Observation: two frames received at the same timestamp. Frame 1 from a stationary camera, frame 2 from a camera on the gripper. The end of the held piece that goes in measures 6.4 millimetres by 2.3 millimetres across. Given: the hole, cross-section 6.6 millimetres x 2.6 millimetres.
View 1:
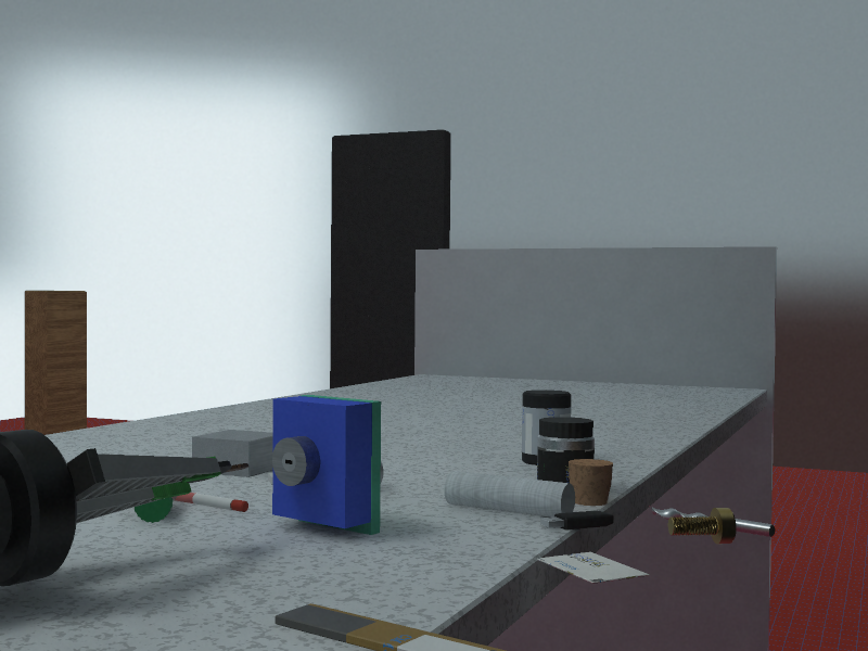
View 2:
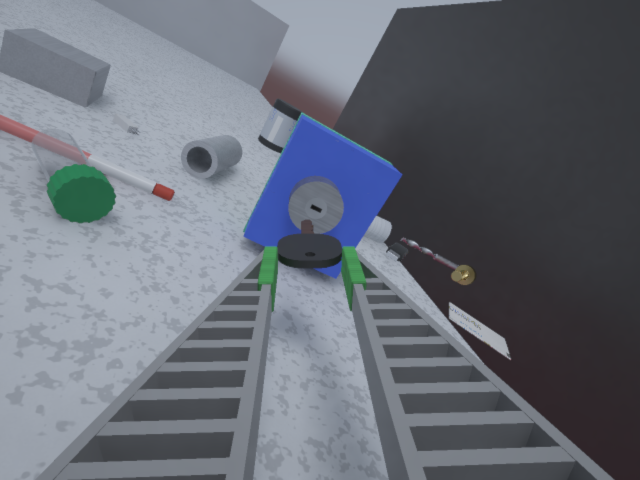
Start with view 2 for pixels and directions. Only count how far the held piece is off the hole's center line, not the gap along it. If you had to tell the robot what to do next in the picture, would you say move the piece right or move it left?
I'd say move it right.
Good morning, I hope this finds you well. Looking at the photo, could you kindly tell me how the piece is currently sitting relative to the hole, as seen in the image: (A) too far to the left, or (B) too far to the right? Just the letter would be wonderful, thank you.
A
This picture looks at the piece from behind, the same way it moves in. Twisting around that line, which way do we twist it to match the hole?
Clockwise.
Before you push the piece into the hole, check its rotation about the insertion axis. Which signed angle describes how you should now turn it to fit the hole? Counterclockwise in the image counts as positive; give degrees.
-27°
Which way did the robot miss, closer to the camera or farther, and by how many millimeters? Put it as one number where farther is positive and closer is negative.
-4.2 mm
